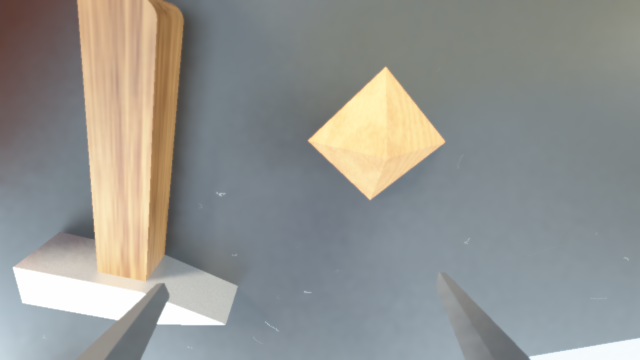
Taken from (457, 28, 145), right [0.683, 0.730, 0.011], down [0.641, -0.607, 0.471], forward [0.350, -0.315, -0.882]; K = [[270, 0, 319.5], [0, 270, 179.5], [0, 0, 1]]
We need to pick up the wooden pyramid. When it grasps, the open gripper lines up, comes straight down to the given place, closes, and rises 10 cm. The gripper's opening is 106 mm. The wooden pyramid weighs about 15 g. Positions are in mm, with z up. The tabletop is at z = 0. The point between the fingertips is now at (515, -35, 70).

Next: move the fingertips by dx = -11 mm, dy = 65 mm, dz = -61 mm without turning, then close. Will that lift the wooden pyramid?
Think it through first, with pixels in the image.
Open fingertips: (278, 116) and (490, 107)
Their height above the table: 9 mm
Way in: clear.
The fingers overlap it by 5 mm from their tips.
They meet a corner or a slope.
That's too steep for friction to hold.
Answer: No
